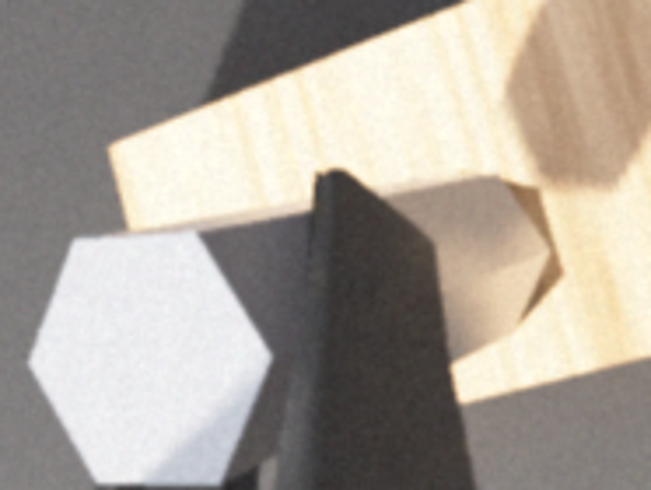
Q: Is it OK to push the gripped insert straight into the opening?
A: Not yet. Swing the gripped insert's rear end 3° toward the top of the picture and 5° away from the viewer, pivoting on its tip. Turn it 17° clockwise, as seen from its rear end. Move the gripped insert 2.5 mm away from the viewer. Then slide it straight in.
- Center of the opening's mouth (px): (484, 252)
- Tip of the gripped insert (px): (462, 255)
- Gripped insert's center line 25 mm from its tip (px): (393, 278)
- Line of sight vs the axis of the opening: 26°
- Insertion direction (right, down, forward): [0.50, -0.02, 0.87]
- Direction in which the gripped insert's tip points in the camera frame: [0.41, -0.05, 0.91]
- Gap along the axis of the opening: 12.7 mm
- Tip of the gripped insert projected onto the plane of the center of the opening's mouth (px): (498, 248)
